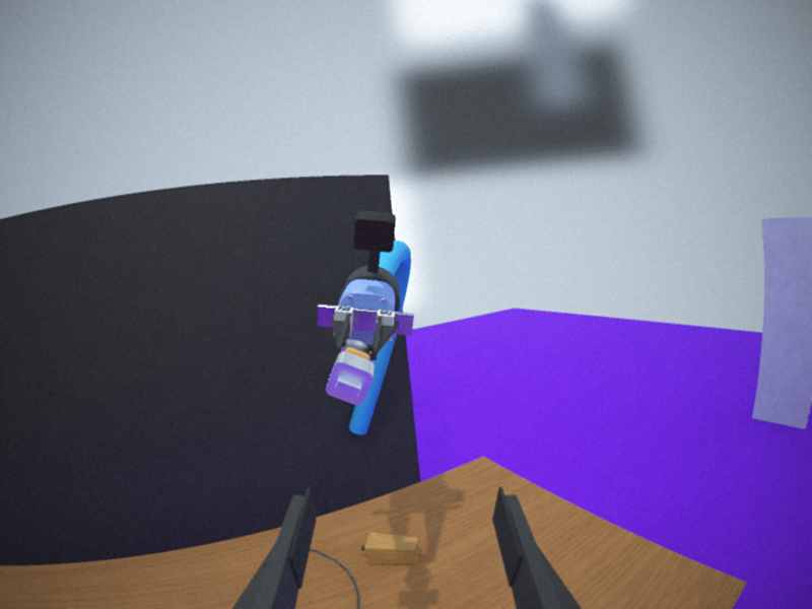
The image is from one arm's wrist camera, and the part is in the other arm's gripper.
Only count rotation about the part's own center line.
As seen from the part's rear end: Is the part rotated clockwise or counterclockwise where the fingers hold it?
Counterclockwise

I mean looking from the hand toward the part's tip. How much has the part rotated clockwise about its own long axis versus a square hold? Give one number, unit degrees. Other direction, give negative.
-16.9

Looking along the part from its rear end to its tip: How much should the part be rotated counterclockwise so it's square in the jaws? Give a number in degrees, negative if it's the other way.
-16.9
